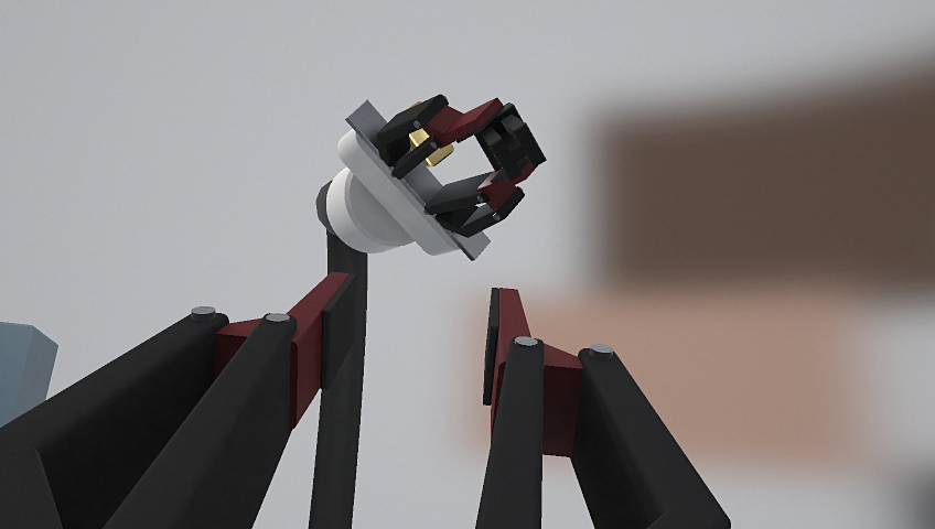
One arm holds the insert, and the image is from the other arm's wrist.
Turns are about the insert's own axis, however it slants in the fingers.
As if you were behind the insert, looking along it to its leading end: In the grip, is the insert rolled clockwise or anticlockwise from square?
anticlockwise
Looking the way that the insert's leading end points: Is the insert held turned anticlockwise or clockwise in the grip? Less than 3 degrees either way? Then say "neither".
anticlockwise
